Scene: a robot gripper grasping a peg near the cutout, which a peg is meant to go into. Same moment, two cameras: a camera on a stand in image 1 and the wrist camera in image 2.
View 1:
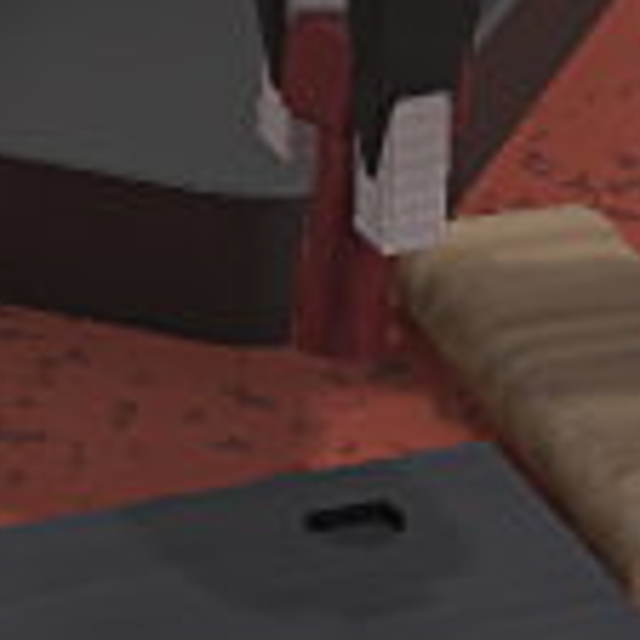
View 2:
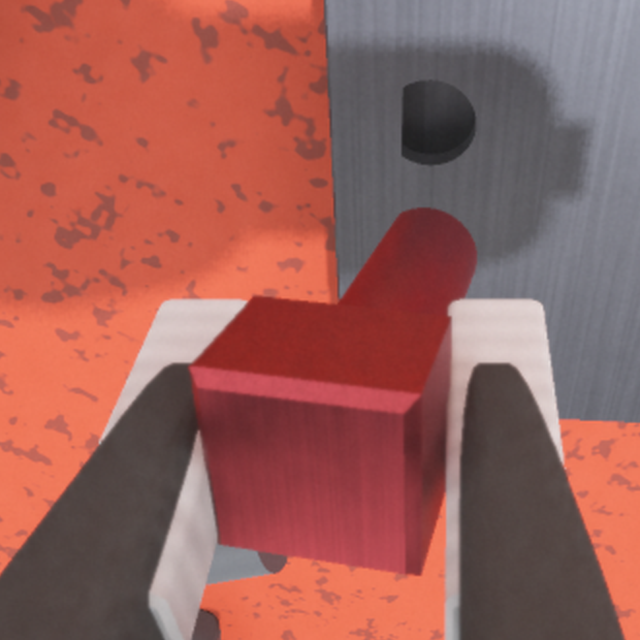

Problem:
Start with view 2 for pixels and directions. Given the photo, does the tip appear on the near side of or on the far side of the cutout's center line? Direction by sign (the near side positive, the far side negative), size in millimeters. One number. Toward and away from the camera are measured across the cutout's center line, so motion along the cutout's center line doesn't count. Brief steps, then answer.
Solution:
View 2: tip at (427, 254), cutout at (430, 124)
View 1: tip at (337, 348), cutout at (354, 521)
Let g be the gap along the axis, d the offset away from view 2's camera, and s the offset to the right in view 2
s ≈ 0.8 mm
In view 2 it looks 15.1 mm out along the axis: 0.44 g + 0.9 d - 0.01 s = 15.1
In view 1 it looks 21.5 mm out along the axis: 0.86 g - 0.2 d - 0.47 s = 21.5
Solving: g = 26.3 mm, d = 3.9 mm
So: -3.9
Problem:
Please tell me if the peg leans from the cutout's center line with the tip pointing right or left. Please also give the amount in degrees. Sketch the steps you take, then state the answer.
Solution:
Tip at (427, 254)
30 mm back along its center line: (352, 396)
If it were straight, that would be at (415, 451)
The difference has a component of 65.9 px left
At about 11.62 px/mm, that's 65.9 / 11.62 = 5.7 mm
Its tail end leans asin(5.7 / 30) = 11° that way, so its tip points right
So: Right, 11°
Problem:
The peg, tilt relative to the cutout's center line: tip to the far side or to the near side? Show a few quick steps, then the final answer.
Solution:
Tip at (427, 254)
30 mm back along its center line: (352, 396)
If it were straight, that would be at (415, 451)
The difference has a component of 41.7 px to the near side
At about 7.93 px/mm, that's 41.7 / 7.93 = 5.3 mm
Its tail end leans asin(5.3 / 30) = 10° that way, so its tip points to the far side
So: Far side
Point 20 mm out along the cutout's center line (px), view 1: (361, 385)
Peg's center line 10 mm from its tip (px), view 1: (348, 270)
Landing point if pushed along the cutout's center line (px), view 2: (434, 149)
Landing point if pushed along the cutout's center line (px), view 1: (328, 529)
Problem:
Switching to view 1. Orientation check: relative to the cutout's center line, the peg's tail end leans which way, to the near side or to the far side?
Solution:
Far side
